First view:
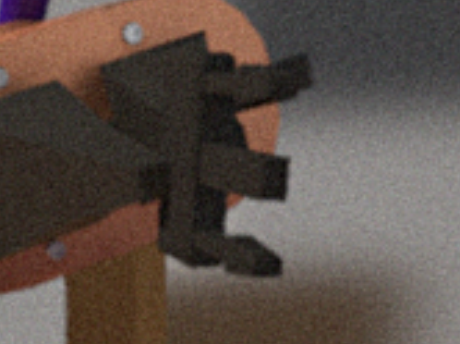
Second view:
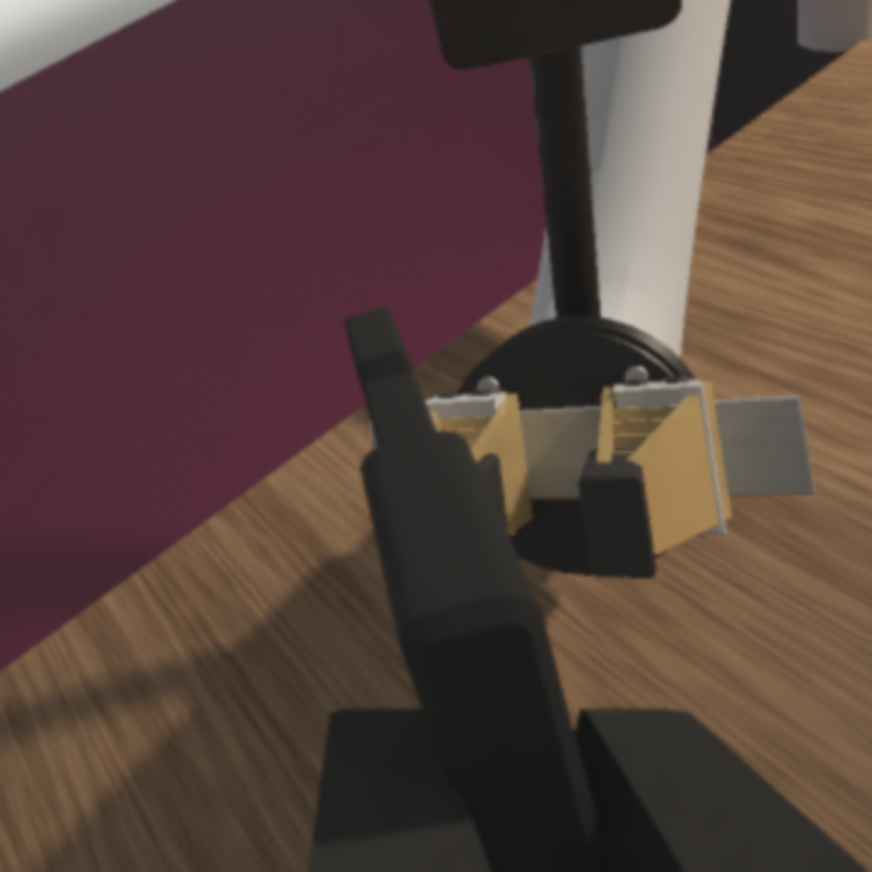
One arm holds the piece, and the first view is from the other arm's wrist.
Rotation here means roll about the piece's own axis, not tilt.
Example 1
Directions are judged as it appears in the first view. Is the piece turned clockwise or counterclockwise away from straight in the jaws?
Clockwise
